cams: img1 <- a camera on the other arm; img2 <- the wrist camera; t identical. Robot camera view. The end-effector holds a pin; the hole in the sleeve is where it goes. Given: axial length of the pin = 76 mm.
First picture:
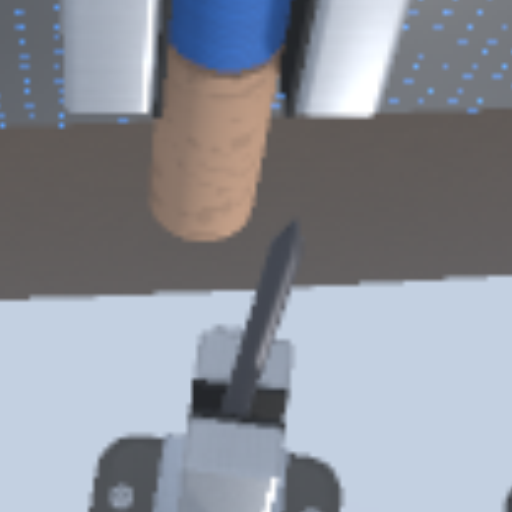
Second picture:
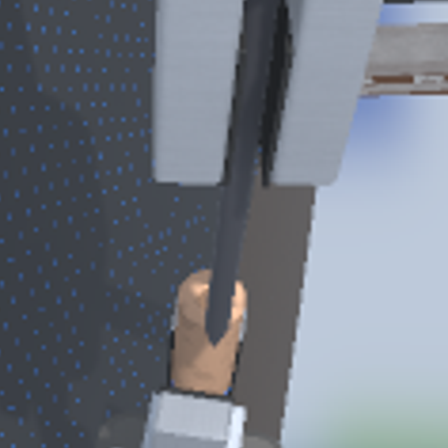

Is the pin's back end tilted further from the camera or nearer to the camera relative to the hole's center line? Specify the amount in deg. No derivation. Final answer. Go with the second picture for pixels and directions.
Further, 2°
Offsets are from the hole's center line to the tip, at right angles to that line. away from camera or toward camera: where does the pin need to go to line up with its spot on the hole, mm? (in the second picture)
away from camera, 10.4 mm
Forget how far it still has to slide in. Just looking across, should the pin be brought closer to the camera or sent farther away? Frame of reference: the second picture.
farther away
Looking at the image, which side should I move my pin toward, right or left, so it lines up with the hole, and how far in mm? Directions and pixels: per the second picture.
Left, 1.4 mm
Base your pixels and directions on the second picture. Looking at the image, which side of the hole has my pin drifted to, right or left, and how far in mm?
Right, 1.4 mm
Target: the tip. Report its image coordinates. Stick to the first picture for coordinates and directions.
(295, 220)
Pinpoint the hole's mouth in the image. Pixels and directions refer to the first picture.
(201, 197)
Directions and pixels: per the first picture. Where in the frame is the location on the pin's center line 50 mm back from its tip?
(234, 410)
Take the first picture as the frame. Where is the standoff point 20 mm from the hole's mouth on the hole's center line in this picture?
(188, 289)
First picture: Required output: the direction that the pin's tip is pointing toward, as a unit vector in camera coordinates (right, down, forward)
[0.03, -0.58, -0.82]
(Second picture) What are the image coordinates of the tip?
(213, 346)
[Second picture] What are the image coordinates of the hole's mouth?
(212, 297)
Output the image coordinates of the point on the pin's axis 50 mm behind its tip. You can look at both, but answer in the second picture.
(244, 122)
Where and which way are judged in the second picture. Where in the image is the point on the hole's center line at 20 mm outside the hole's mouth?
(221, 225)
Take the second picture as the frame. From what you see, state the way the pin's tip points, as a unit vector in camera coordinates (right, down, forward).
[-0.01, 0.65, 0.76]
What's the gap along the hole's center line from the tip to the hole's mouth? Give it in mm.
2.4 mm
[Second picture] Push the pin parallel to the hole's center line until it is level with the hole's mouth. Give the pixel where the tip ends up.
(212, 353)
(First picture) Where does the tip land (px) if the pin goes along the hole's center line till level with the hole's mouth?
(298, 208)
